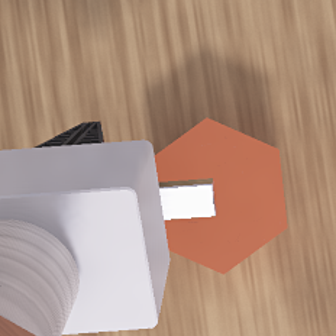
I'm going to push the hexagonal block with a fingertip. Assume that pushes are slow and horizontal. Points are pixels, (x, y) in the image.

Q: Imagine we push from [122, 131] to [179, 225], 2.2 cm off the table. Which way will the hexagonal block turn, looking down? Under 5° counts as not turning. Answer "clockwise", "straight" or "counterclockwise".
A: counterclockwise
